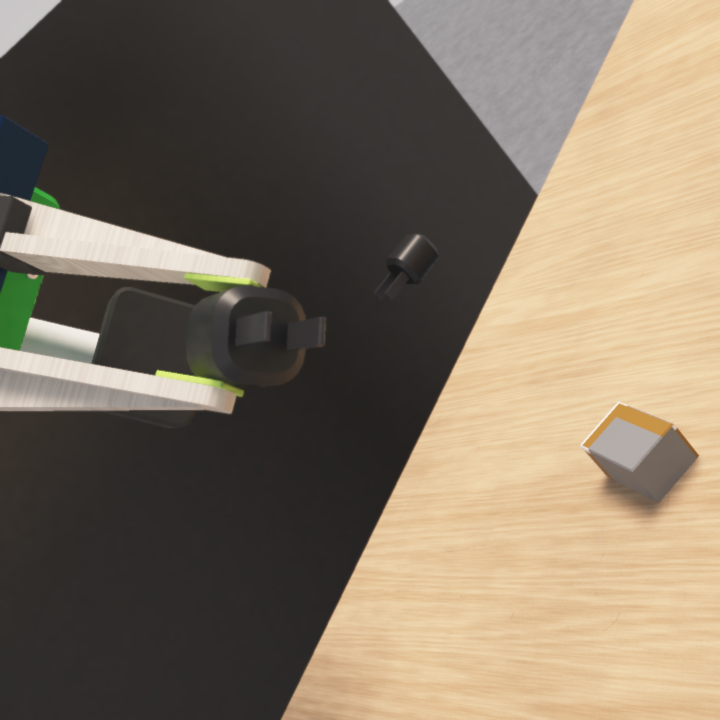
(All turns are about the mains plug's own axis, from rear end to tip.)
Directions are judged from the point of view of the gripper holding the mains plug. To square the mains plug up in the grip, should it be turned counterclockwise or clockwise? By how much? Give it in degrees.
Counterclockwise, 13°
